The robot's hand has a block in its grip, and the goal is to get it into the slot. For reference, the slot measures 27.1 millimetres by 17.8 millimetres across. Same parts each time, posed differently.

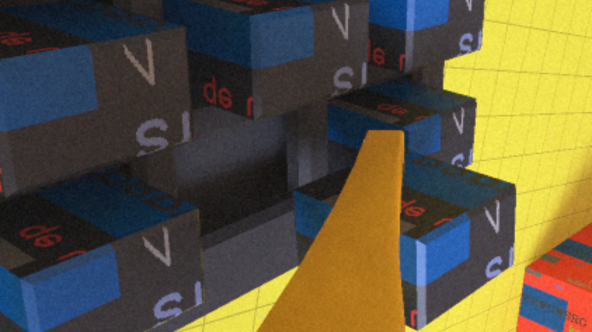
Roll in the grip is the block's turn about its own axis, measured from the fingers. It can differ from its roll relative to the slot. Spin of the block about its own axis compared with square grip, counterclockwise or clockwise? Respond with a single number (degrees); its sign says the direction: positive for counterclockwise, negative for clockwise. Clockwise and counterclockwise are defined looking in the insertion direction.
0

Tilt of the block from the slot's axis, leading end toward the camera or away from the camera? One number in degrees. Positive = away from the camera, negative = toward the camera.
4
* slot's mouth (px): [249, 176]
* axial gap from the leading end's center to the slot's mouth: 15 mm

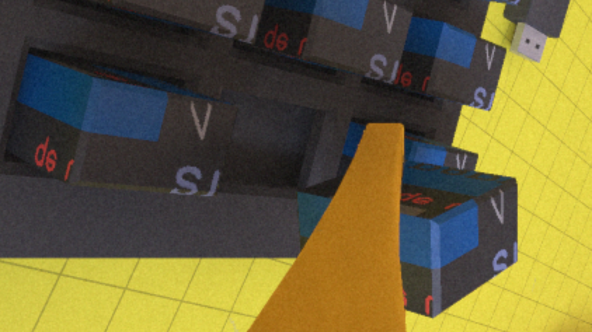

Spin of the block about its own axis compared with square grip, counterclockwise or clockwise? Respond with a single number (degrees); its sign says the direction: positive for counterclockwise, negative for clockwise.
-6

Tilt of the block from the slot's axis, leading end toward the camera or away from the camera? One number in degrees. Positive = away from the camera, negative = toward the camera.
-2
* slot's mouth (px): [272, 145]
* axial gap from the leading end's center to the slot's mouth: 26 mm

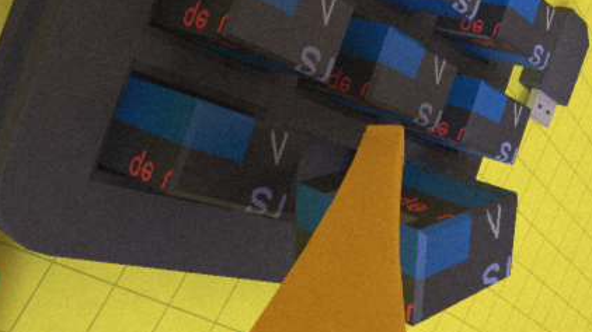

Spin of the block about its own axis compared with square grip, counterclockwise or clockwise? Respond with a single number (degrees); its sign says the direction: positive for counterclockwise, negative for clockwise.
-7

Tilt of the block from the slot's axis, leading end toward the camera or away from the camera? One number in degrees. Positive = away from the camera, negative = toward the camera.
0
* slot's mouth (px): [319, 179]
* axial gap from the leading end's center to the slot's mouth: 26 mm
